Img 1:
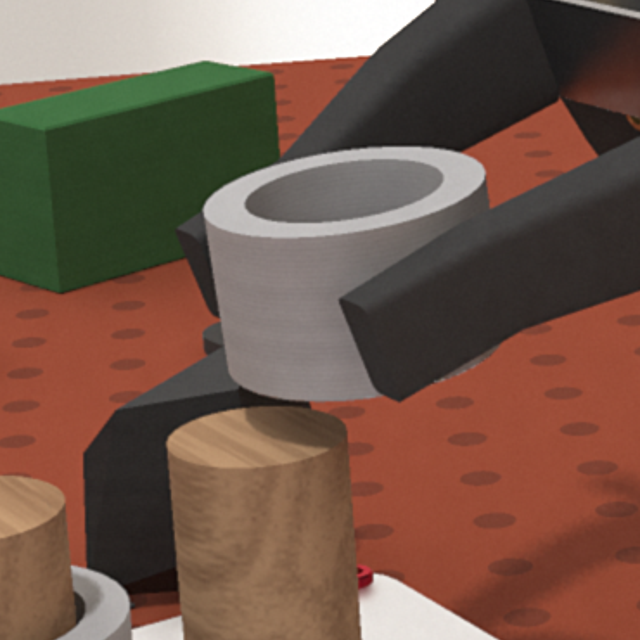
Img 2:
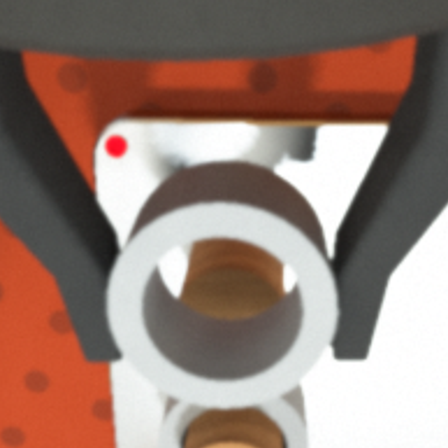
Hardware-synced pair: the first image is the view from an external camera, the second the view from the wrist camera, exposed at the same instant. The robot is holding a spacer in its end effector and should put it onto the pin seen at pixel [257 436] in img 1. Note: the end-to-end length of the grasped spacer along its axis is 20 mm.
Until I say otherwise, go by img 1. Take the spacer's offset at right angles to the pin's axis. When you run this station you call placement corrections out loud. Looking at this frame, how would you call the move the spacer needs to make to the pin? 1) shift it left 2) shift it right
1

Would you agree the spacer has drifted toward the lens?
No

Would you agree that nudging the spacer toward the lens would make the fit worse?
No

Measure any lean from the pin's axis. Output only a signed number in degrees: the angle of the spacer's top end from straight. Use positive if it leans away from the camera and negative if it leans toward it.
-2.1

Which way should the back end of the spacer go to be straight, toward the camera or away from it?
Away from the camera, by 2.1°.

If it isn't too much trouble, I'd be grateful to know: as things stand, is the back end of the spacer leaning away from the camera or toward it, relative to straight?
Toward

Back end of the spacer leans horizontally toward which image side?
Left

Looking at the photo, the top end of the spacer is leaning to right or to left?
left
